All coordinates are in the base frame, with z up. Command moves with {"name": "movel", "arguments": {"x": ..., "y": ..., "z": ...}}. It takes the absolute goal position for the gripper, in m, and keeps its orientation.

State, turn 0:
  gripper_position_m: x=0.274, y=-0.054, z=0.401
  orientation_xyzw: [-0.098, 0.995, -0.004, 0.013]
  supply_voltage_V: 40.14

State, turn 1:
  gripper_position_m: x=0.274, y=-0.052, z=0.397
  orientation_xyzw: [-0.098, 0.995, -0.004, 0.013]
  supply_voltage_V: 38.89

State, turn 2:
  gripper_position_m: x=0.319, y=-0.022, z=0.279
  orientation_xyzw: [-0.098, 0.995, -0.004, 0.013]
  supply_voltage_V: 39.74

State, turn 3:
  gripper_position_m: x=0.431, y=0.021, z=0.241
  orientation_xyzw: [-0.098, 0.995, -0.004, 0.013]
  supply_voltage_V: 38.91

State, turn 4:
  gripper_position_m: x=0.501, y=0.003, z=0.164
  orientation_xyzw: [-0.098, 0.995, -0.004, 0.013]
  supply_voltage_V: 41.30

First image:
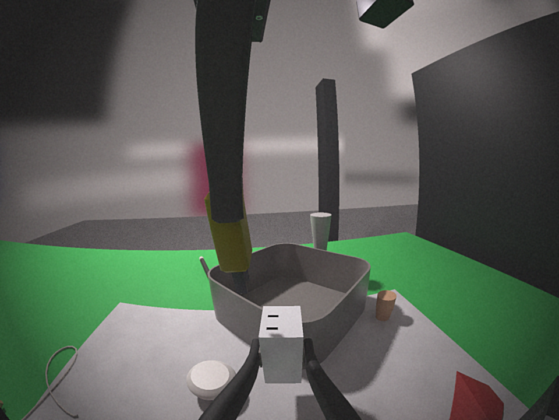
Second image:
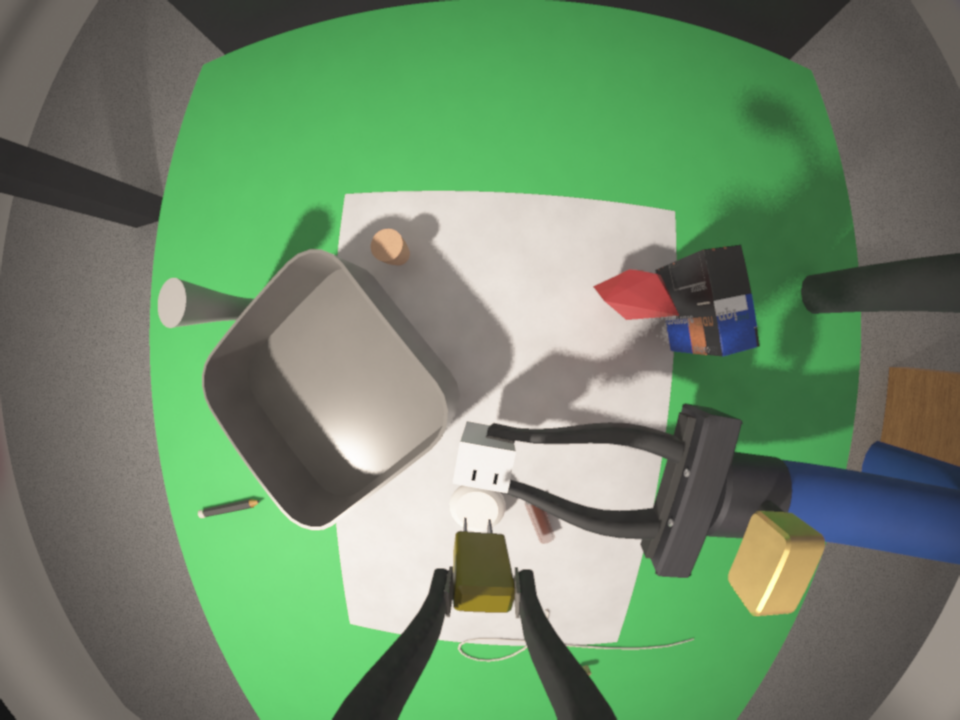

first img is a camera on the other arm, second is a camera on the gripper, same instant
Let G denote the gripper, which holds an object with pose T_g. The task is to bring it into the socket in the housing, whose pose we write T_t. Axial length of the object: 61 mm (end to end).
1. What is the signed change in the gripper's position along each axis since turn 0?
x=0.227, y=0.057, z=-0.237
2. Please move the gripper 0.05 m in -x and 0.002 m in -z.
{"name": "movel", "arguments": {"x": 0.451, "y": 0.003, "z": 0.162}}
